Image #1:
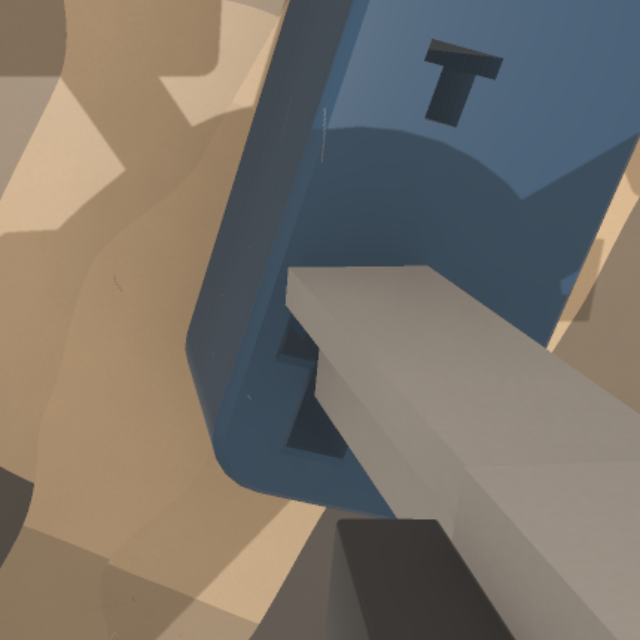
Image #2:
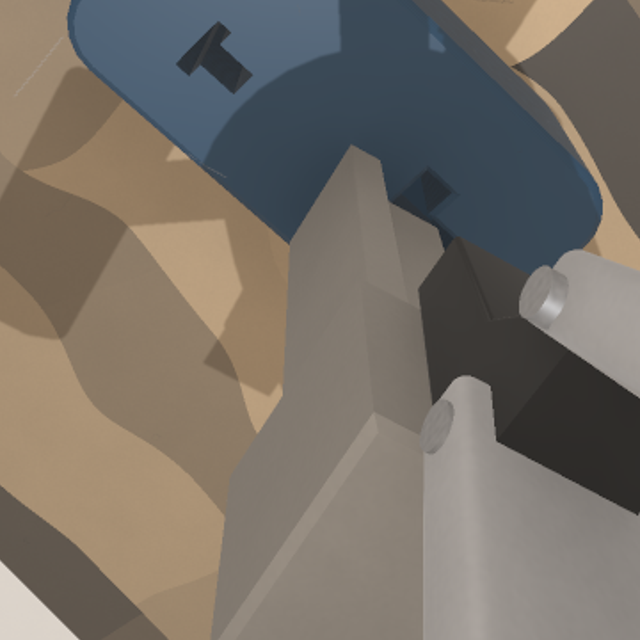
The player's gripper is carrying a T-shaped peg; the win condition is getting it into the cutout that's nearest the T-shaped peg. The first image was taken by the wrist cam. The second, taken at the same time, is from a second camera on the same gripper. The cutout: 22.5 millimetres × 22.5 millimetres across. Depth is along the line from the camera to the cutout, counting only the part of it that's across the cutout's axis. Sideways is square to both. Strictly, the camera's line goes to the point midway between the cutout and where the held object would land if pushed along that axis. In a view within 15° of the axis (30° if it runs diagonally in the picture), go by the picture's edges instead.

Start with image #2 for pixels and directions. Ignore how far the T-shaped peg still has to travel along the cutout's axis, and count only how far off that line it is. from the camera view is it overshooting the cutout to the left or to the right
to the left
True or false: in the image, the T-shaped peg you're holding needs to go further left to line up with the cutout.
False
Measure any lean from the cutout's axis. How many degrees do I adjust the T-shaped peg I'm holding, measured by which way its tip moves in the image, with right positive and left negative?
2°
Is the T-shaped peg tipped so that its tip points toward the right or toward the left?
Its tip points toward the left.
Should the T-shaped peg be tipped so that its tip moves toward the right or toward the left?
Its tip should move toward the right.
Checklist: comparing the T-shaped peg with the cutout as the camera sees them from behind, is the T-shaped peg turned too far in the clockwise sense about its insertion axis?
No
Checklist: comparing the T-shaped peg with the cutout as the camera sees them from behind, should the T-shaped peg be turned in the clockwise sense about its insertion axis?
Yes
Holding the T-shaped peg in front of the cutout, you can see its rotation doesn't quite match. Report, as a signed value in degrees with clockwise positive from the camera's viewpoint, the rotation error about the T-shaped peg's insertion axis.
-14 degrees
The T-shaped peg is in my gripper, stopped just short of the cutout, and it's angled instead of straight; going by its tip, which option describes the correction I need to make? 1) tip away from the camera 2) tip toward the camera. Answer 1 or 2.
2
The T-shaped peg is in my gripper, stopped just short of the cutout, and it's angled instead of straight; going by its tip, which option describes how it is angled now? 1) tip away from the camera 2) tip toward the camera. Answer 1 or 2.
1
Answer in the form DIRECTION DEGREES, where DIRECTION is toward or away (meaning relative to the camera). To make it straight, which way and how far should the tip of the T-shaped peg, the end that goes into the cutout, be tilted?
toward 2
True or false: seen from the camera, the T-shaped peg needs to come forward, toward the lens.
False
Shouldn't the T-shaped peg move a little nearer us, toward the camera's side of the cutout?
No
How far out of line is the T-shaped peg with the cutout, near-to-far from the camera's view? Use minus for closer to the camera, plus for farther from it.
-7.9 mm
